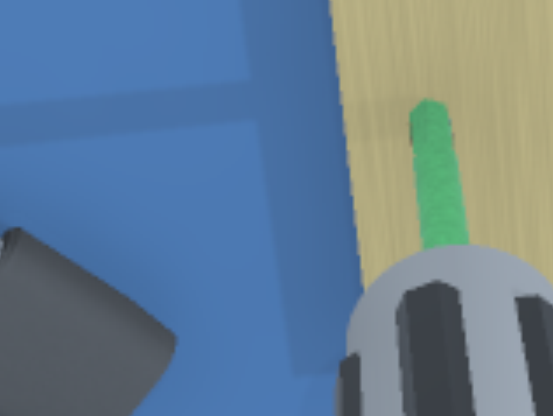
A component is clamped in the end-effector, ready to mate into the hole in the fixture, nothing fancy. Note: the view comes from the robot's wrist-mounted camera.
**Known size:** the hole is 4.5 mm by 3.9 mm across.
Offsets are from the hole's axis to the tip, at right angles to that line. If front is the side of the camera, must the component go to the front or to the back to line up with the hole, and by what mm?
To the back, 2 mm.
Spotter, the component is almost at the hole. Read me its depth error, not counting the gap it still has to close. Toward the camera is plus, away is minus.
+2 mm
